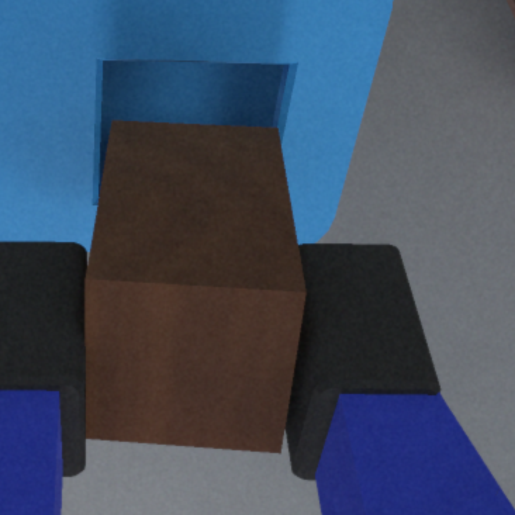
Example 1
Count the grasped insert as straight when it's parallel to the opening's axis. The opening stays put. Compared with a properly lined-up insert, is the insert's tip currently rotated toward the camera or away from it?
The tip is rotated 13.3° away from the camera.
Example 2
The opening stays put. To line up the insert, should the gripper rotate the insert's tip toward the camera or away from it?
Rotate the tip 13.3° toward the camera.
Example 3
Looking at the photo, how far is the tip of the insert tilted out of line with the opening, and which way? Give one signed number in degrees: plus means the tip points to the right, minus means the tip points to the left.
2.7°
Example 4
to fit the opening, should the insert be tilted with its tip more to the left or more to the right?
left
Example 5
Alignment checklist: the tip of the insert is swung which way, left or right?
right
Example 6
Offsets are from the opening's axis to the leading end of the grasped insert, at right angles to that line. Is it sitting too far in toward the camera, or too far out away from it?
Too far out away from it
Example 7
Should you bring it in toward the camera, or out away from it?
In toward the camera
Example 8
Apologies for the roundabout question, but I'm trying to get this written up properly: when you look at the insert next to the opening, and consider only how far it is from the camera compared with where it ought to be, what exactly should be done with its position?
Move it closer to the camera
